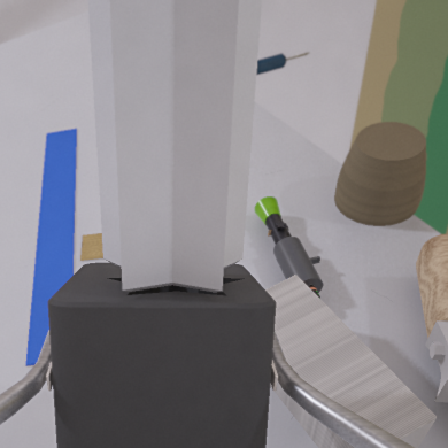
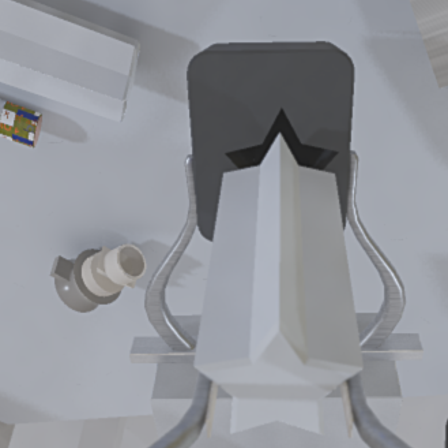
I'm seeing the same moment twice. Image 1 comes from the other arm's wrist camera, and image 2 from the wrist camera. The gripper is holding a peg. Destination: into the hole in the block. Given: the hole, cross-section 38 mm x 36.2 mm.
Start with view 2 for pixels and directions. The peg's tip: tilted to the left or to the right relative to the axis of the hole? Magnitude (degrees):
0°
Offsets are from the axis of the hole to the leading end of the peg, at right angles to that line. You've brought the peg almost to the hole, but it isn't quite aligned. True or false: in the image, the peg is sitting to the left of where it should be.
True
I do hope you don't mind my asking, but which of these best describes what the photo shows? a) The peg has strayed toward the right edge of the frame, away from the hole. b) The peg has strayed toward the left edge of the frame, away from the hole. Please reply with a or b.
b
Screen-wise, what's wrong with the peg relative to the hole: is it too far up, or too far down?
It's too far down on the screen.
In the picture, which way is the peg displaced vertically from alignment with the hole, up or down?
Down
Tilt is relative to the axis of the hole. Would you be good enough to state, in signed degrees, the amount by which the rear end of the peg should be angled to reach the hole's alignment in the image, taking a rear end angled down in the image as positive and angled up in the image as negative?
-11°
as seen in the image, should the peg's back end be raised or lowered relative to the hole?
it should be raised.
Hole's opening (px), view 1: (175,282)
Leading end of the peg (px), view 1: (172,271)
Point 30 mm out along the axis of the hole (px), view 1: (177,161)
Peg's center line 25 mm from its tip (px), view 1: (173,167)
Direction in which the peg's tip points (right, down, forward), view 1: [0.00, 0.88, 0.48]
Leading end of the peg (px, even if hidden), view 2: (278,189)
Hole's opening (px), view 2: (281,171)
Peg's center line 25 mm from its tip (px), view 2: (278,226)
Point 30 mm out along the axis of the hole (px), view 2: (282,195)
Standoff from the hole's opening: 3.8 mm
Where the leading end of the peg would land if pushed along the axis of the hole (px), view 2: (278,186)
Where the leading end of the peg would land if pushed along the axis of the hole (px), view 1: (172,286)
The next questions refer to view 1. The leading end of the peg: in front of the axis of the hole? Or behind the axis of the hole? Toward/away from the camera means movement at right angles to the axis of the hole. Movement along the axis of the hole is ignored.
In front
